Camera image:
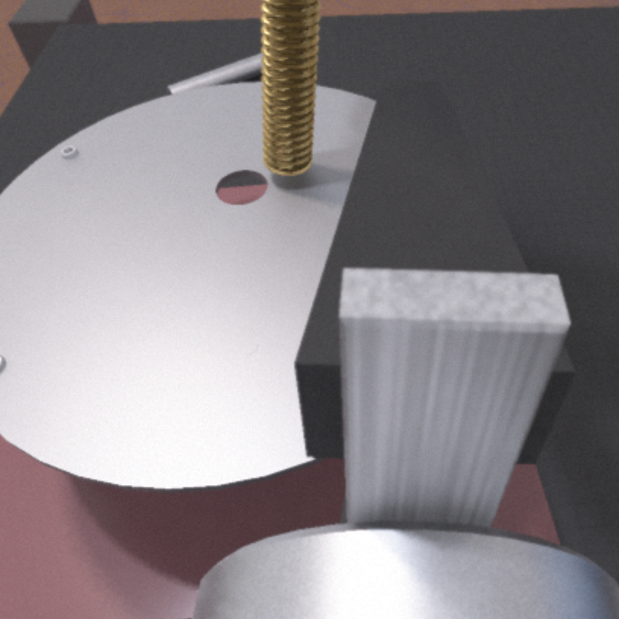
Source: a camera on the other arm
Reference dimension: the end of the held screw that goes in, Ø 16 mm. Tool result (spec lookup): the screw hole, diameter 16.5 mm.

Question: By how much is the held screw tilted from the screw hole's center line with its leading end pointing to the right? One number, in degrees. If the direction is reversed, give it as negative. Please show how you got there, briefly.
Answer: Leading end at (287,162)
30 mm back along its center line: (289,77)
If it were straight, that would be at (275,81)
The difference has a component of 14.8 px to the right
At about 3.51 px/mm, that's 14.8 / 3.51 = 4.2 mm
Its top leans asin(4.2 / 30) = 8° that way, so its leading end points to the left
So: -8

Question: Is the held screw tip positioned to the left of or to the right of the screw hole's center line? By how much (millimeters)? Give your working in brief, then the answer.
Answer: Leading end at (287,162), screw hole at (241,187)
Gap along the axis ≈ 5.0 mm
Pushed straight in, it lands at (289,174)
Its miss has a component of 49.3 px to the right
Scale that way ≈ 3.14 px/mm
Offset = 49.3 / 3.14 = 15.7 mm
So: Right, 15.7 mm

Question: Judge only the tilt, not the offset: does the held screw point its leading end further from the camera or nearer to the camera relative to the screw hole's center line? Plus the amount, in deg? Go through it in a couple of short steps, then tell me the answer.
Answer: If it were straight, the held screw would be seen about 50° from end-on
It's seen about 54° from end-on
Its top leans 54 - 50 = 4° further from the camera, so its leading end points nearer to the camera
So: Nearer, 4°

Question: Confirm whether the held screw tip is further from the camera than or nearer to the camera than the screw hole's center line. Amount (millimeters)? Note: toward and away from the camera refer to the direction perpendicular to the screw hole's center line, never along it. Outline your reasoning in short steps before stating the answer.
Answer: Leading end at (287,162), screw hole at (241,187)
Gap along the axis ≈ 5.0 mm
Pushed straight in, it lands at (289,174)
Its miss has a component of 4.7 px further from the camera
Scale that way ≈ 2.04 px/mm
Offset = 4.7 / 2.04 = 2.3 mm
So: Further, 2.3 mm

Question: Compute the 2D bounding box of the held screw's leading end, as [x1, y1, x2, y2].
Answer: [265, 149, 310, 175]

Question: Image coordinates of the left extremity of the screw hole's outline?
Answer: (215,191)

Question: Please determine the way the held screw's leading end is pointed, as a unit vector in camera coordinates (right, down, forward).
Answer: [-0.12, 0.75, 0.65]
